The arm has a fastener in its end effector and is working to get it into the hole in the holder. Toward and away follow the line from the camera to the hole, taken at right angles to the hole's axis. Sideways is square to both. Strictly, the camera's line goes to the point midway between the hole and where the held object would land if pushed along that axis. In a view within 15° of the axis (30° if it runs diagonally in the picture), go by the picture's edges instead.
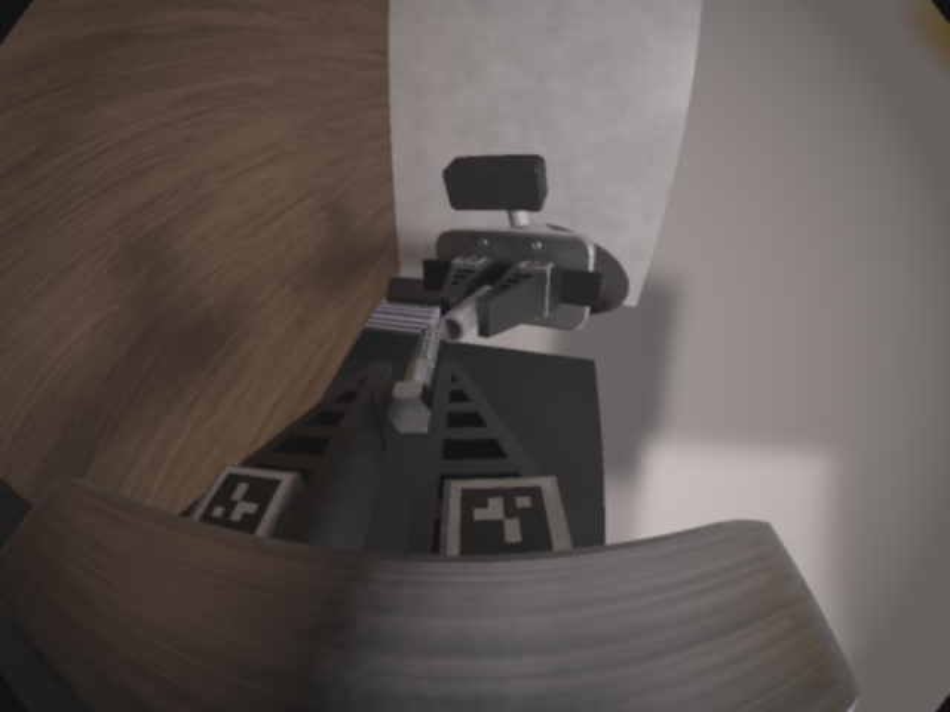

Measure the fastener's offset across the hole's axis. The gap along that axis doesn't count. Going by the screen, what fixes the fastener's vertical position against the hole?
Bring it lower
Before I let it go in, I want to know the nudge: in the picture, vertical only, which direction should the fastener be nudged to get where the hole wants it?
Down
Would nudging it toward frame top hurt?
Yes
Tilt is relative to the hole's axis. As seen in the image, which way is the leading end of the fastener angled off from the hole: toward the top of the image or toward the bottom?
top
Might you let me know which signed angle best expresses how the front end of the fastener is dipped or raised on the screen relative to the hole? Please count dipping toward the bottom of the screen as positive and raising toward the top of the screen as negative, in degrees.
-14°
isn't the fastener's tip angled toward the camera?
no
